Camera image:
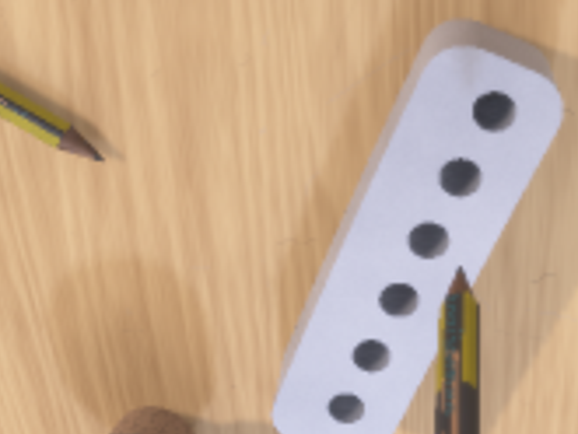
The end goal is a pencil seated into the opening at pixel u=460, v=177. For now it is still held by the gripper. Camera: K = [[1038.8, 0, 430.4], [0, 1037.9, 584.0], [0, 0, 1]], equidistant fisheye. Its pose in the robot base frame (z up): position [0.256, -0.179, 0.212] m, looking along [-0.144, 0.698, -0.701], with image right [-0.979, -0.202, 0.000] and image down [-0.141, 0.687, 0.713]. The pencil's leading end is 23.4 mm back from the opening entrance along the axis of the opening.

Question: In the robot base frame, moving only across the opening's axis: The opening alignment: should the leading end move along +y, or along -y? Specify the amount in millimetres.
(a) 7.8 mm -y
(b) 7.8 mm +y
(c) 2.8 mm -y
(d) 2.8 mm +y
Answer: a
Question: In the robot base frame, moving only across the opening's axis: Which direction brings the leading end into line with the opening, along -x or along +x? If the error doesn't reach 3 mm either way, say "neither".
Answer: neither
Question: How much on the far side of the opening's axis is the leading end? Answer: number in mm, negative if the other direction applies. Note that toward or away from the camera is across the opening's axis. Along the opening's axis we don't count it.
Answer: 7.8
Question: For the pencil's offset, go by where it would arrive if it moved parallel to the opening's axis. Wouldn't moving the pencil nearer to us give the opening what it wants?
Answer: Yes
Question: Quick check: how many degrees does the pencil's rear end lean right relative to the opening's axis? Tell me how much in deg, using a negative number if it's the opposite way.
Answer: -2.5
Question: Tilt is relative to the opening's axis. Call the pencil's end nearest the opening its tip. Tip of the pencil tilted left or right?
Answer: Right
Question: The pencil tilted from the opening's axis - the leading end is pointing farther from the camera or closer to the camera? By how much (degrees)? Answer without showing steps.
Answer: closer, 11.0°
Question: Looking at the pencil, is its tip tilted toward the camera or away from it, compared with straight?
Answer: toward
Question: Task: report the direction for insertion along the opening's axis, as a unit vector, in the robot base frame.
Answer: [0.00, 0.00, -1.00]
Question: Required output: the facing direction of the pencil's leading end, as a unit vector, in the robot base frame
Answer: [0.01, -0.20, -0.98]
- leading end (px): (460, 267)
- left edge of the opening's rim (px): (438, 179)
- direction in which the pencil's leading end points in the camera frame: [0.03, -0.83, 0.55]
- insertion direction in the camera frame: [0.00, -0.71, 0.70]
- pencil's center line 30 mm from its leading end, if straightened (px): (464, 357)
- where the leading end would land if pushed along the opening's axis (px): (457, 213)
